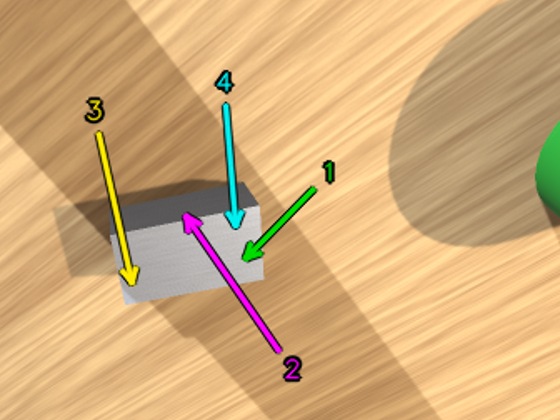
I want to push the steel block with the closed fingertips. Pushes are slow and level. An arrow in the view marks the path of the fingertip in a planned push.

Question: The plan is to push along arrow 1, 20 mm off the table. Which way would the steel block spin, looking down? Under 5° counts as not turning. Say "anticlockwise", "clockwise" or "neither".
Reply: clockwise
